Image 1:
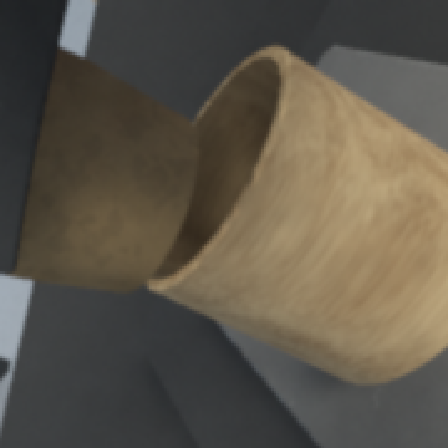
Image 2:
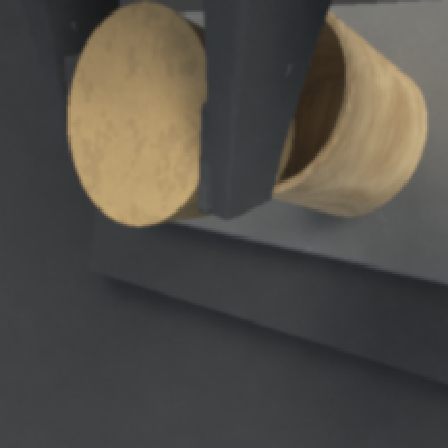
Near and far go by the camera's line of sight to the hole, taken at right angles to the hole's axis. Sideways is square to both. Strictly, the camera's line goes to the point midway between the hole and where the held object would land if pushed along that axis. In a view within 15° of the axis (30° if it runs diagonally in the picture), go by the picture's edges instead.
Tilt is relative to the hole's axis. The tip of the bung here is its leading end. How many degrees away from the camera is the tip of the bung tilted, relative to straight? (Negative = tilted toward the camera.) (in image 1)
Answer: 7°
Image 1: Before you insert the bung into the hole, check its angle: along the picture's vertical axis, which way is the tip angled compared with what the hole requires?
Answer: Up
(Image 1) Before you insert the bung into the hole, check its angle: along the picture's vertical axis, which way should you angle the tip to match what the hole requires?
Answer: Down
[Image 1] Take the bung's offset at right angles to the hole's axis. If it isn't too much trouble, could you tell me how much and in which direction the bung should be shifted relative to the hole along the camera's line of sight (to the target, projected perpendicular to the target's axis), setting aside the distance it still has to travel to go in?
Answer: 5.1 mm toward the camera
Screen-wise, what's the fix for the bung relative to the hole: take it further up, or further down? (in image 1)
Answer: Take it further up on the screen.
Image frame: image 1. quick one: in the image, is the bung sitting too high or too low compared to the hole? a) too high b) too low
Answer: b
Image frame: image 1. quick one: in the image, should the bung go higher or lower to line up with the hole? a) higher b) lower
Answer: a
